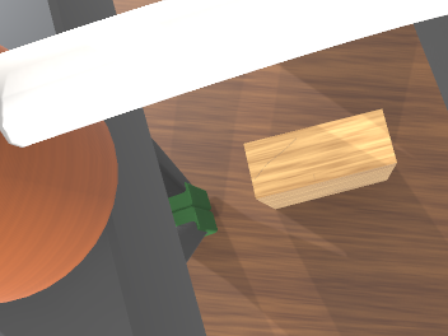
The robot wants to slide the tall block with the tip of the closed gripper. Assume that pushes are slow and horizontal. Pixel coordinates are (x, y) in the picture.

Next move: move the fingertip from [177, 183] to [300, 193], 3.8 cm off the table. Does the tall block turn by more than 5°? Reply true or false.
true
